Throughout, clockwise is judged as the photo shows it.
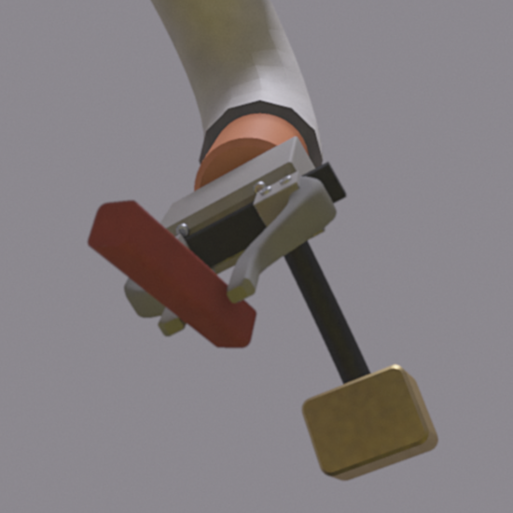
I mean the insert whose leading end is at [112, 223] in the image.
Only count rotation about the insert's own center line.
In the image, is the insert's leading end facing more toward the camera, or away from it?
Toward

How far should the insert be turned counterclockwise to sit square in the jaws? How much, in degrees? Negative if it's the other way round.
28
